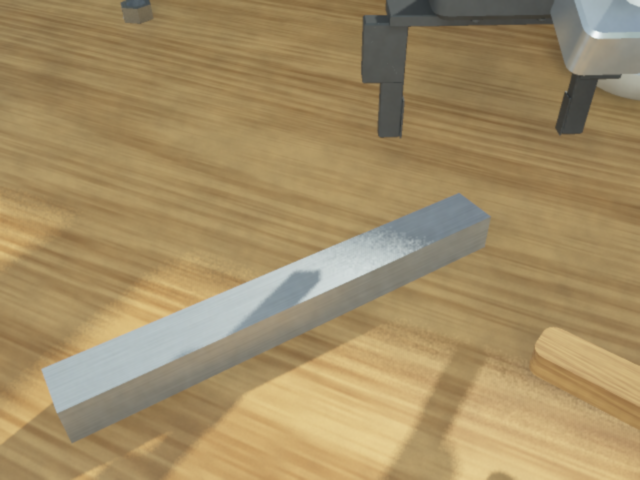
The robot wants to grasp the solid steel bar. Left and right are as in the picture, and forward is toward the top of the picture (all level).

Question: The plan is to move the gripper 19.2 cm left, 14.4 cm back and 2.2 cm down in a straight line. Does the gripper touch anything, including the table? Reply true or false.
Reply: false
